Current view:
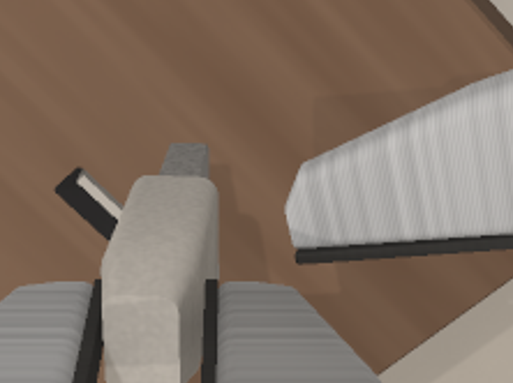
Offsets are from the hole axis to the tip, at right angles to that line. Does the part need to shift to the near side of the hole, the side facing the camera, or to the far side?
far

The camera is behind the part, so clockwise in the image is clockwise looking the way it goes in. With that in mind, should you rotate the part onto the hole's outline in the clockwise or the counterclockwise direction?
Rotate it in the counterclockwise direction.

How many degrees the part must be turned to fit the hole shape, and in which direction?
44° counterclockwise

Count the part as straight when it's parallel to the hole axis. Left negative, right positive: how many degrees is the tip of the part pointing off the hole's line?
2°

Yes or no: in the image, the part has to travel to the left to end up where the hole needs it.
Yes

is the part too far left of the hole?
no

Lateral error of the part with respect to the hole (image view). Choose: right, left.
Right
